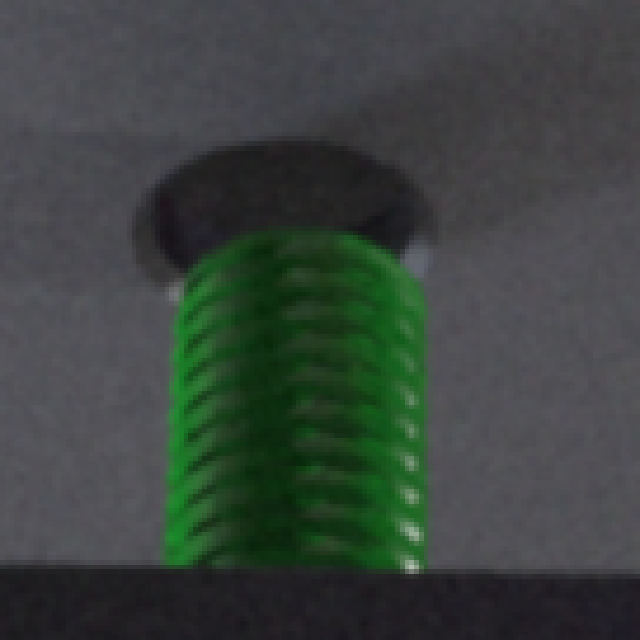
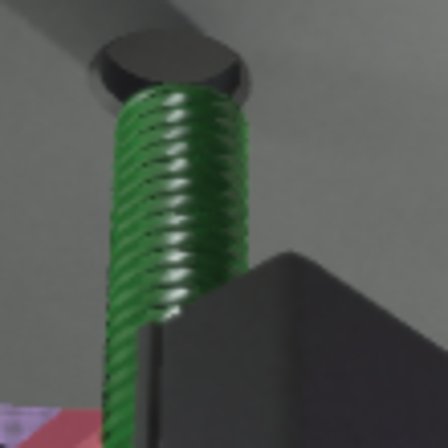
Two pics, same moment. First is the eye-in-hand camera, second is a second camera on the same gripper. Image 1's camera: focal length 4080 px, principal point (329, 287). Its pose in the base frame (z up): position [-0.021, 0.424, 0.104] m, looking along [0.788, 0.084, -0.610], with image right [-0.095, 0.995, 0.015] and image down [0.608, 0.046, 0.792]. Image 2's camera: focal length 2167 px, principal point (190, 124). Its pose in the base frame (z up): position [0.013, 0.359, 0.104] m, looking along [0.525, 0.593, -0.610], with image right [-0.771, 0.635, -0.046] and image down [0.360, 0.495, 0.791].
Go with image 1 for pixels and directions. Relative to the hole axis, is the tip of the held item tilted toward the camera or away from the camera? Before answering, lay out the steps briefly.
Tip at (301, 305)
10 mm back along its center line: (295, 558)
If it were straight, that would be at (304, 572)
The difference has a component of 13.8 px toward the camera
At about 18.72 px/mm, that's 13.8 / 18.72 = 0.7 mm
Its back end leans asin(0.7 / 10) = 4° that way, so its tip points away from the camera
Final answer: away

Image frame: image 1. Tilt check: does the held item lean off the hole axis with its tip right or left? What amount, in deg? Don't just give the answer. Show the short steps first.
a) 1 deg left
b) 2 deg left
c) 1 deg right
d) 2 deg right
Tip at (301, 305)
10 mm back along its center line: (295, 558)
If it were straight, that would be at (304, 572)
The difference has a component of 9.7 px left
At about 33.68 px/mm, that's 9.7 / 33.68 = 0.3 mm
Its back end leans asin(0.3 / 10) = 2° that way, so its tip points right
Final answer: d

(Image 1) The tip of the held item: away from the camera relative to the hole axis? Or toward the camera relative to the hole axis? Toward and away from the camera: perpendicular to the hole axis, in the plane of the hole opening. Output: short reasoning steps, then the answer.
Image 1: tip at (301, 305), hole at (284, 237)
Image 2: tip at (182, 124), hole at (169, 81)
Let g be the gap along the axis, d the offset away from image 1's camera, and s the offset to the right in image 1
s ≈ 0.5 mm
In image 1 it looks 2.1 mm out along the axis: 0.78 g + 0.62 d = 2.1
In image 2 it looks 0.9 mm across the axis (right is positive): -0.67 d + 0.74 s = 0.9
Solving: g = 3.3 mm, d = -0.8 mm
Final answer: toward

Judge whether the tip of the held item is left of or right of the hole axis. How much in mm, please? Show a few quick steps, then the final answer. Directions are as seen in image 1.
Tip at (301, 305), hole at (284, 237)
Gap along the axis ≈ 3.4 mm
Pushed straight in, it lands at (300, 221)
Its miss has a component of 15.6 px right
Scale that way ≈ 31.4 px/mm
Offset = 15.6 / 31.4 = 0.5 mm
Final answer: 0.5 mm right
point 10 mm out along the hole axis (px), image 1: (287, 495)
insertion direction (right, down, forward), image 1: [-0.01, -0.79, 0.61]
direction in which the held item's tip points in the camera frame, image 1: [0.01, -0.74, 0.67]
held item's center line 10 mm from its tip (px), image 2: (179, 258)
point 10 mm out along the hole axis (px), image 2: (160, 218)
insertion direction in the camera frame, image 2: [0.05, -0.79, 0.61]
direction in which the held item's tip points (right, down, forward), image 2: [0.01, -0.74, 0.67]
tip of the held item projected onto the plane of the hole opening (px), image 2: (184, 79)
